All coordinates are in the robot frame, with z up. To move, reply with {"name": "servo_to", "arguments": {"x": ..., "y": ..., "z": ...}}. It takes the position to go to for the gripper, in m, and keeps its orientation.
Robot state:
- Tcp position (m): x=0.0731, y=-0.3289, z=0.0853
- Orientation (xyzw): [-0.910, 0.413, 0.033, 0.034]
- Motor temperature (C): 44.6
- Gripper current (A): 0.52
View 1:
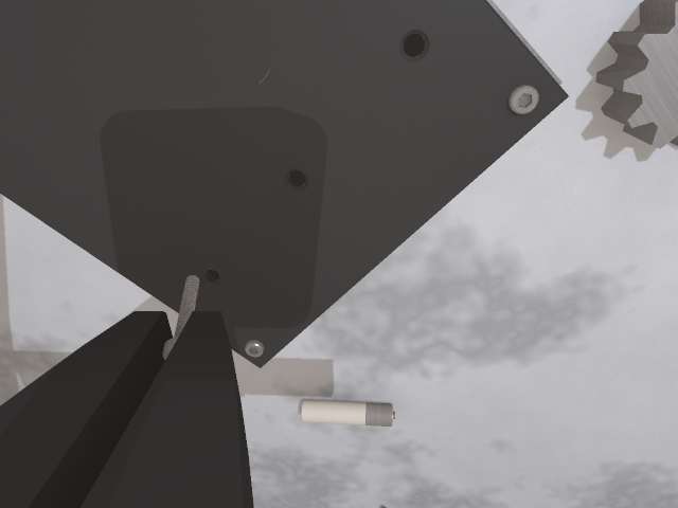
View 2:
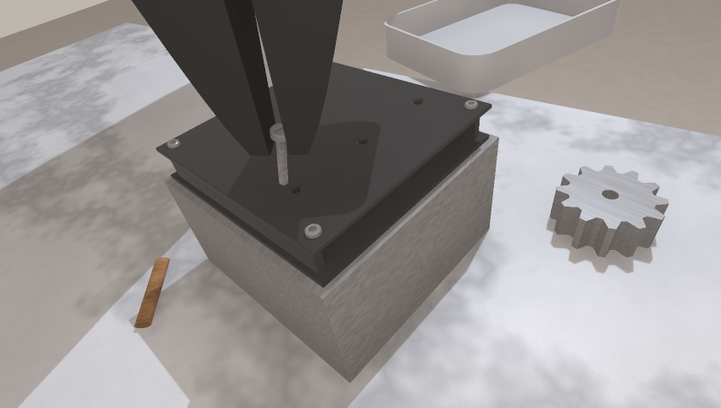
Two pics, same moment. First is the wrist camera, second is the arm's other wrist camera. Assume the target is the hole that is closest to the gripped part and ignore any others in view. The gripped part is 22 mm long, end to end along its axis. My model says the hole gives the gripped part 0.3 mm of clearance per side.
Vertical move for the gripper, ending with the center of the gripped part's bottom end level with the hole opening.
{"name": "servo_to", "arguments": {"x": 0.0731, "y": -0.3289, "z": 0.0828}}
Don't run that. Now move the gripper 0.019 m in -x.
{"name": "servo_to", "arguments": {"x": 0.0541, "y": -0.3289, "z": 0.0853}}
